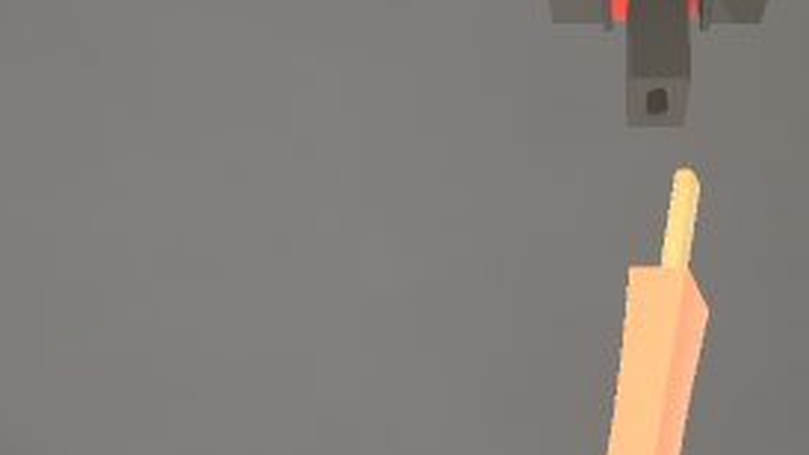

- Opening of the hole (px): [657, 103]
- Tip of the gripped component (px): [687, 179]
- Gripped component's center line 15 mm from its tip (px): [664, 328]
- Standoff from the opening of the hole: 11 mm
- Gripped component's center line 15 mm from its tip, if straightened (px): [691, 328]
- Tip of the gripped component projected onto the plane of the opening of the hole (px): [685, 80]
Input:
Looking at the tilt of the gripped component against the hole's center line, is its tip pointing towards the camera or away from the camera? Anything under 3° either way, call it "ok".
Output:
ok
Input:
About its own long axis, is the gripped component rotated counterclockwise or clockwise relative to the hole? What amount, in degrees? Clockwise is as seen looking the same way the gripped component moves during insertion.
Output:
Hard to tell from this view: somewhere between 15° counterclockwise and 44° counterclockwise. A closer look or another angle would help.
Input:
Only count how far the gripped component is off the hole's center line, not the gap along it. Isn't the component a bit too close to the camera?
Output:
Yes
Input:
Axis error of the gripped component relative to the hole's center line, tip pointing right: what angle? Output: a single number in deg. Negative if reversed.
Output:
9
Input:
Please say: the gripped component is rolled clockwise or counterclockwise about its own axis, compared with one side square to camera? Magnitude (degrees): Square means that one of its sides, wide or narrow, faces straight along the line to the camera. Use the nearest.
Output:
Can't tell exactly from this view: somewhere between 0° and 29° counterclockwise. I'd look again from closer, or from another side.
